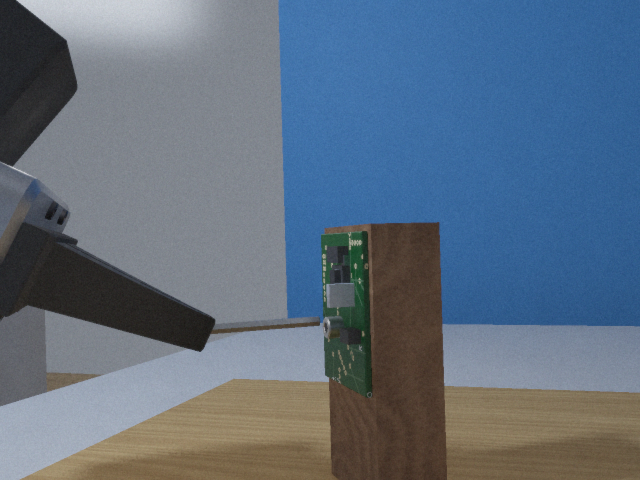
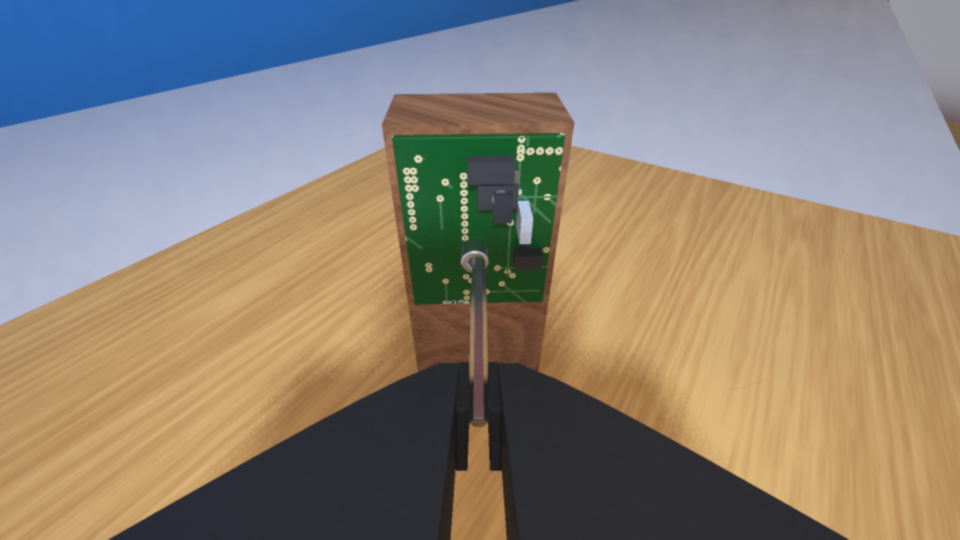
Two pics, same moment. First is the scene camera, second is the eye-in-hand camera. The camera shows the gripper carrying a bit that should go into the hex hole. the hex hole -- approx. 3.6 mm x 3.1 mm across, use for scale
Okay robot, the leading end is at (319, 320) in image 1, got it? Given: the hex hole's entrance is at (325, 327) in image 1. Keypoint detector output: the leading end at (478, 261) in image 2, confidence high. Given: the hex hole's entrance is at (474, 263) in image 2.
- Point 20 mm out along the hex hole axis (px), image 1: (263, 332)
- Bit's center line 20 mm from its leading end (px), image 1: (255, 325)
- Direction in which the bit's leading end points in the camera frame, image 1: [0.96, -0.04, 0.28]
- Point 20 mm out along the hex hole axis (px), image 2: (477, 321)
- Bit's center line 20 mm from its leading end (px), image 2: (478, 322)
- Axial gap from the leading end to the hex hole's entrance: 2.4 mm
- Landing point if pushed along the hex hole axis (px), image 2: (478, 255)
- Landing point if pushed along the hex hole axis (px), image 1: (326, 320)

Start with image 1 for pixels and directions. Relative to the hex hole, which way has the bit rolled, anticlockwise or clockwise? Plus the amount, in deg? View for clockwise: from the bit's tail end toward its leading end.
0.0 degrees

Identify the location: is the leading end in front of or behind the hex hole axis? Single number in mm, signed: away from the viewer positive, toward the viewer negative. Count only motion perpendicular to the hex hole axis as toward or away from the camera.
-1.2

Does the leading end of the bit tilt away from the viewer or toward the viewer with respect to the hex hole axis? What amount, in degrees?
2.1 degrees toward

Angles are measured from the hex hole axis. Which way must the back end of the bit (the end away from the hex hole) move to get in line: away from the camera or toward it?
Toward it
